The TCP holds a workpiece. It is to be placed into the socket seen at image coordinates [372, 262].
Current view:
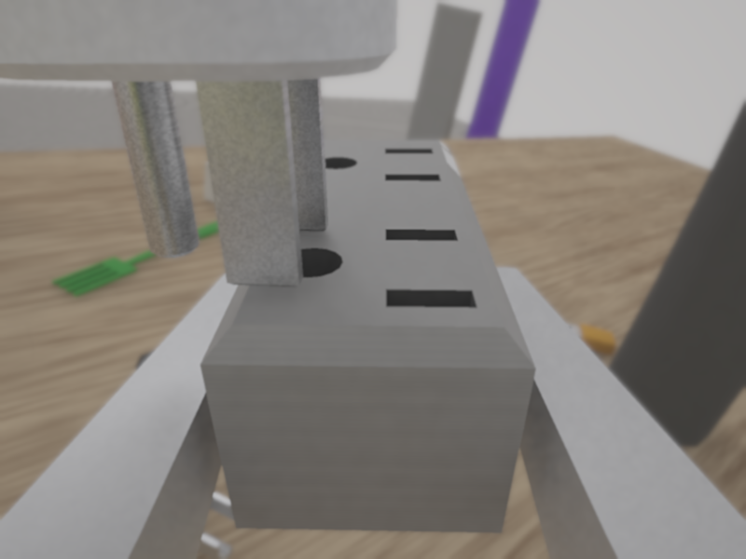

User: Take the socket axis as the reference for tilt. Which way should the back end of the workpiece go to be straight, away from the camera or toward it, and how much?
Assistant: Toward the camera, 3 degrees.

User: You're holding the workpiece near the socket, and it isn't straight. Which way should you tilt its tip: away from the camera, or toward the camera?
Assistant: away

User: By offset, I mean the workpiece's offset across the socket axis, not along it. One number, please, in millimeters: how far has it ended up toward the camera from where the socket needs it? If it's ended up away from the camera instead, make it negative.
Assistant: -3.4 mm

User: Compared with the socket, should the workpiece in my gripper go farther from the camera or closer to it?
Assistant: It should go closer to the camera.

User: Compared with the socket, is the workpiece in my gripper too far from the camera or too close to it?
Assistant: It's too far from the camera.

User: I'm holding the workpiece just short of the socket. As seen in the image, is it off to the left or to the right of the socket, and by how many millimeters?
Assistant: To the left, 13.3 mm

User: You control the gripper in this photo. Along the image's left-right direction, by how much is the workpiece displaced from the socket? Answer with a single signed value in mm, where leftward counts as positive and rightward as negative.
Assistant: +13.3 mm

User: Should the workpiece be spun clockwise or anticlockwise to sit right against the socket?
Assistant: anticlockwise

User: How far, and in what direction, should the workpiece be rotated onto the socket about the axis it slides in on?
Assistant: 4 degrees counterclockwise

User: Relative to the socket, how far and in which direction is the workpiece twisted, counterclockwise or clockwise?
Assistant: It's twisted 4° clockwise.
